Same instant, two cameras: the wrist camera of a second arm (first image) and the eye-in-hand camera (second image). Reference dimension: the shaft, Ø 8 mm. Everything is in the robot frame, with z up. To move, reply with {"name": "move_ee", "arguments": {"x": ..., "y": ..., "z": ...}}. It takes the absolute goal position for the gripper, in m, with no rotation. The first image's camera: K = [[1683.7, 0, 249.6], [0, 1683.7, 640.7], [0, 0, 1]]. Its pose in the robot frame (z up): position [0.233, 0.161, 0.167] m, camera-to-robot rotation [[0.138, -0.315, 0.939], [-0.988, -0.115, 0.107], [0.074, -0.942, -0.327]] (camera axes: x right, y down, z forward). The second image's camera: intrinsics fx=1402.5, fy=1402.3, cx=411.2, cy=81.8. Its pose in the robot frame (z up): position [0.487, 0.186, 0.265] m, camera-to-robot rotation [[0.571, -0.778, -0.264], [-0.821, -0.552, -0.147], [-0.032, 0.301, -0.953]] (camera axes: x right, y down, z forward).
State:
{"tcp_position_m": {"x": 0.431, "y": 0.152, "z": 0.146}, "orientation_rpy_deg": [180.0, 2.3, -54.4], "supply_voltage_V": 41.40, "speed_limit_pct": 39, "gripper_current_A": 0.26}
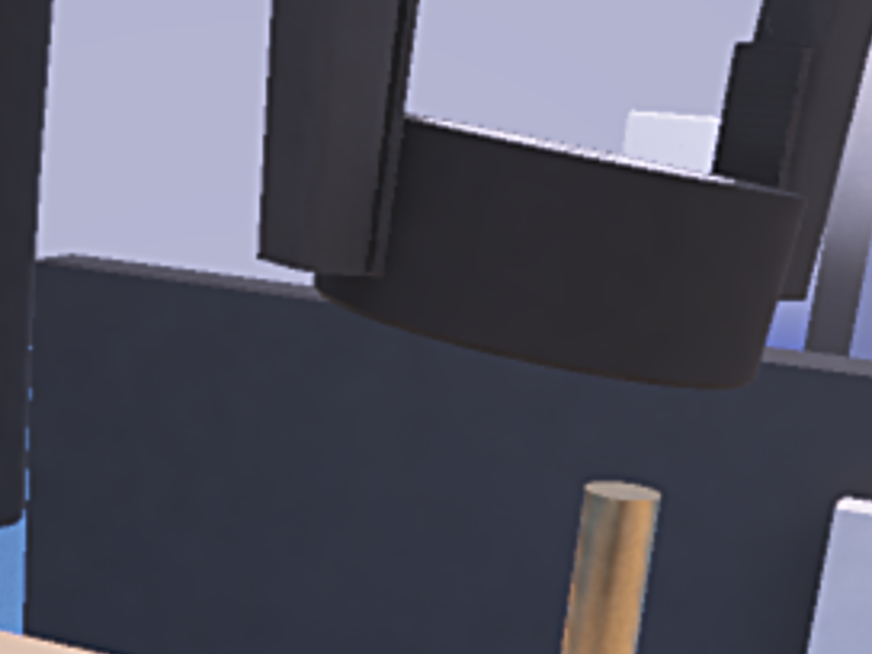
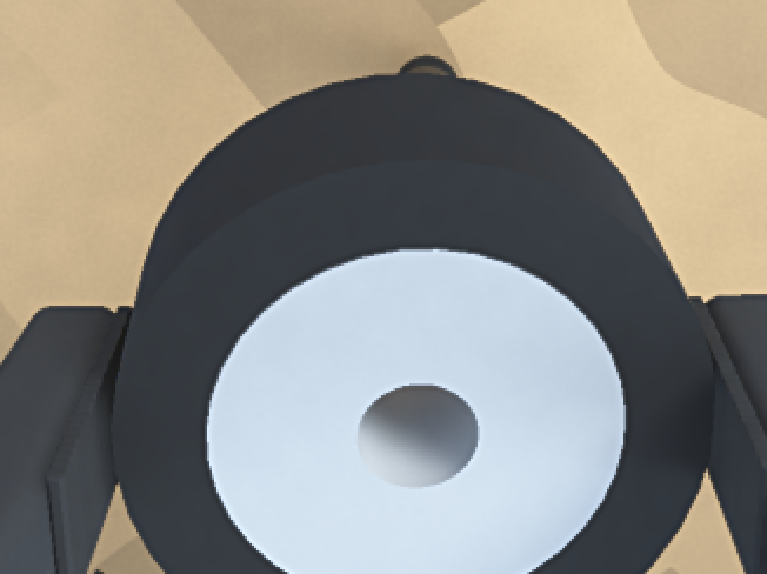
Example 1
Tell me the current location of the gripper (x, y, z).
{"x": 0.431, "y": 0.152, "z": 0.146}
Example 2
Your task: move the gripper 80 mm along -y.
{"name": "move_ee", "arguments": {"x": 0.431, "y": 0.072, "z": 0.146}}
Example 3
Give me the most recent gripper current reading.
0.26 A
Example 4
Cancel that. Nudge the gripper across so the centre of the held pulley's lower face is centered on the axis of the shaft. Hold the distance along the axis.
{"name": "move_ee", "arguments": {"x": 0.414, "y": 0.141, "z": 0.146}}
